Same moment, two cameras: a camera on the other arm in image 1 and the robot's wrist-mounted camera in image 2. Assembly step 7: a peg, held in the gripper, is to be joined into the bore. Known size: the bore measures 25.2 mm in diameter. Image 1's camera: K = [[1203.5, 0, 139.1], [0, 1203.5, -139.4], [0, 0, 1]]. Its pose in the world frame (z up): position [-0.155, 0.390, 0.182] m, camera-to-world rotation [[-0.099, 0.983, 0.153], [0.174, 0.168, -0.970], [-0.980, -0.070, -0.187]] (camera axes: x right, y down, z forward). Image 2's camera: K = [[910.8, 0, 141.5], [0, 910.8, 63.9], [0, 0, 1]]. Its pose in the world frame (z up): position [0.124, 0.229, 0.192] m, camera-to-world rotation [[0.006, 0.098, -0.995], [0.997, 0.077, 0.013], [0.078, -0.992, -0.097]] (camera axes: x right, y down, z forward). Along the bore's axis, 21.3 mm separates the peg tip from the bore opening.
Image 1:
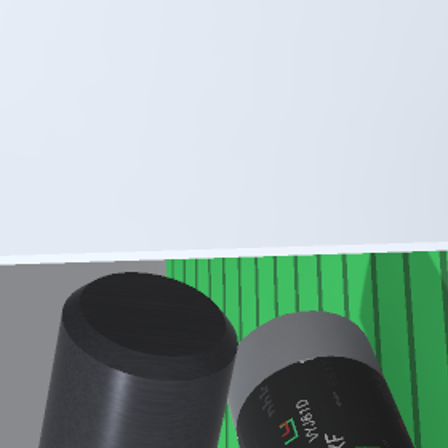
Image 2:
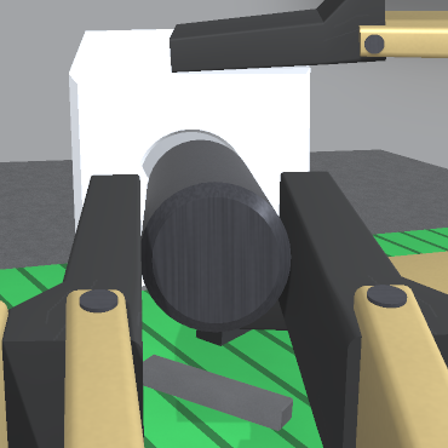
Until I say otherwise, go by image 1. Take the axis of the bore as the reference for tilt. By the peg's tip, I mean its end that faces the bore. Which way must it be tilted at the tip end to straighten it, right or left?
left
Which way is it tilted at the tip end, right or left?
right
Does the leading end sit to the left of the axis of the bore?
Yes
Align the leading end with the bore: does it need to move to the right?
Yes
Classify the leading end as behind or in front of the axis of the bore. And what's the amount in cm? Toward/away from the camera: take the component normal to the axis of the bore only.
In front, 0.2 cm
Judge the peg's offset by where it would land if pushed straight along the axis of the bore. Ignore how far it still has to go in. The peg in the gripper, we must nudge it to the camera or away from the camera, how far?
Away from the camera, 2 mm.
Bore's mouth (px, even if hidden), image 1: [191, 154]
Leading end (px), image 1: [152, 311]
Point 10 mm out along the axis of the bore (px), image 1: [190, 226]
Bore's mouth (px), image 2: [191, 182]
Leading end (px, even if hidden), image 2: [200, 191]
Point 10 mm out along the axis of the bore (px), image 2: [193, 196]
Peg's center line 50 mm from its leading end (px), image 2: [211, 243]
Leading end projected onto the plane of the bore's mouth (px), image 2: [194, 162]
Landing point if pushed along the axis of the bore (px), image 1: [153, 158]
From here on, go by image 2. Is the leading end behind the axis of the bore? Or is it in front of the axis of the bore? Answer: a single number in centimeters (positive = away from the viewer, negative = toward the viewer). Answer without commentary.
-0.5
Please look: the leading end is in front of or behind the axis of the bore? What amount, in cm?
In front, 0.5 cm
